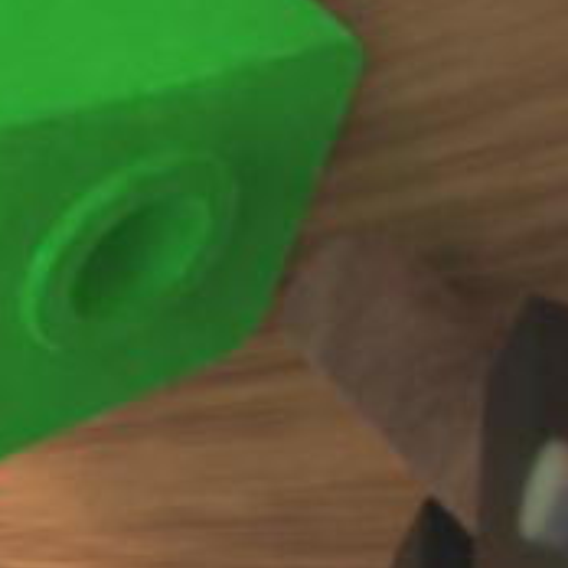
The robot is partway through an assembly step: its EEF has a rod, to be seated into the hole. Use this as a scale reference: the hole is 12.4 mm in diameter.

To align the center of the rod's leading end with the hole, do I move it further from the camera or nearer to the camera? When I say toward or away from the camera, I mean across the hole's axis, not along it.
Nearer

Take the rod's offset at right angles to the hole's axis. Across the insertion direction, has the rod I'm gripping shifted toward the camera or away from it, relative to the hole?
It has shifted away from the camera.

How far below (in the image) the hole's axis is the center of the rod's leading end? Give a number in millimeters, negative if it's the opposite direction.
-9.1

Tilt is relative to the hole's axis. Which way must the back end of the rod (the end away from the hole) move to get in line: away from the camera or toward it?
Away from the camera

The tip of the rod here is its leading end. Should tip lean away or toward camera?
toward
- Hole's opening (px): [142, 259]
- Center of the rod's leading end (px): [338, 285]
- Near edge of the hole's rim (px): [107, 230]
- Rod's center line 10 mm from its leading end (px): [419, 367]
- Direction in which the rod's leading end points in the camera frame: [-0.67, -0.66, 0.33]
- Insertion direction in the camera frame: [-0.71, -0.67, 0.23]
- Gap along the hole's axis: 8.5 mm
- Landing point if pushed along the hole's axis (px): [268, 216]
